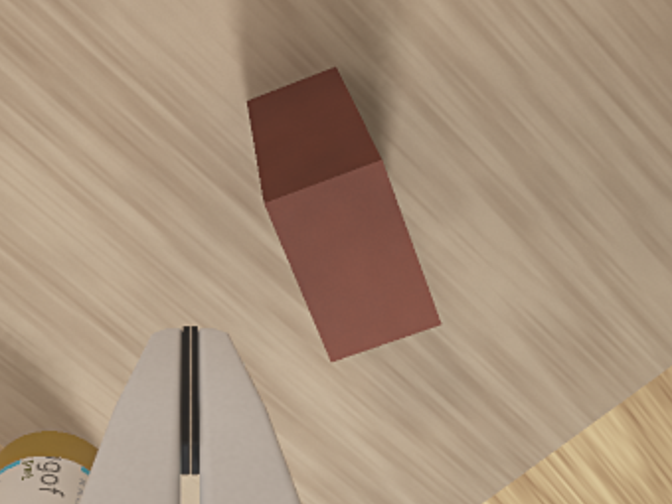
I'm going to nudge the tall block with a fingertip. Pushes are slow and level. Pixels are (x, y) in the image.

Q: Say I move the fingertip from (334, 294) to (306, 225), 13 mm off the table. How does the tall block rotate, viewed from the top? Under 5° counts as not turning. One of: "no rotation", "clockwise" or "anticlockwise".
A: clockwise
